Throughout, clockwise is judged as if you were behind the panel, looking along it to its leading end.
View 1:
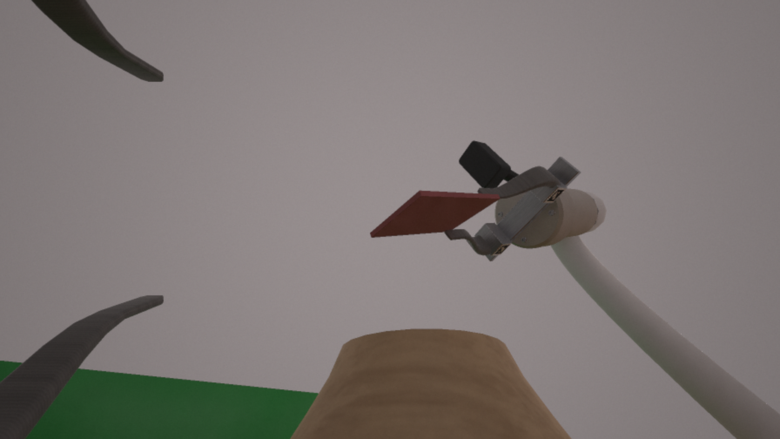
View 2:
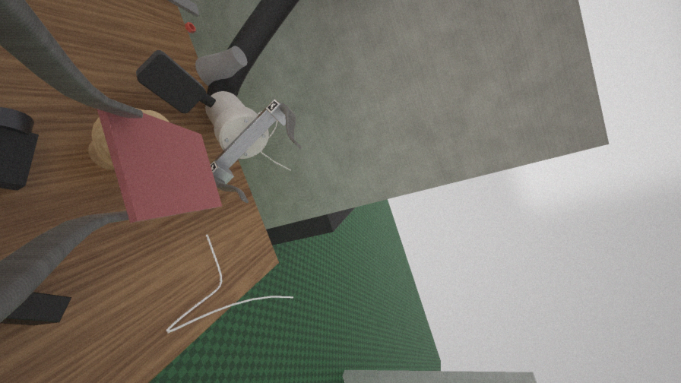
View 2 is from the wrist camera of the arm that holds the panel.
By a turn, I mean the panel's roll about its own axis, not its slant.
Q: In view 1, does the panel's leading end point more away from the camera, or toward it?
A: Toward
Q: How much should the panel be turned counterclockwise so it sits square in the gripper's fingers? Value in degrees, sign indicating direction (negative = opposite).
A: -16.2
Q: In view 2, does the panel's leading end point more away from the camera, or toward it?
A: Away
